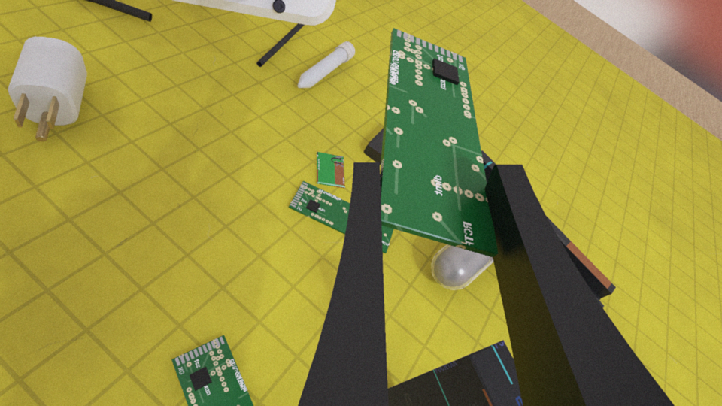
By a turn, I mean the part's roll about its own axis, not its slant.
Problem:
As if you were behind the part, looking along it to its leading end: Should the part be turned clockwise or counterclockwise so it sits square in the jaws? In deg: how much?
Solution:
counterclockwise, 20°

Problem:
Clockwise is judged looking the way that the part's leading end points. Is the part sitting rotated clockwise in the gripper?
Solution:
yes

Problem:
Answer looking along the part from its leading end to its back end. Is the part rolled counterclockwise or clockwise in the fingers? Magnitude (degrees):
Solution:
counterclockwise, 20°

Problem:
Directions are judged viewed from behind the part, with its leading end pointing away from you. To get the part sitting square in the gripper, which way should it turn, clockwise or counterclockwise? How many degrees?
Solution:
counterclockwise, 20°
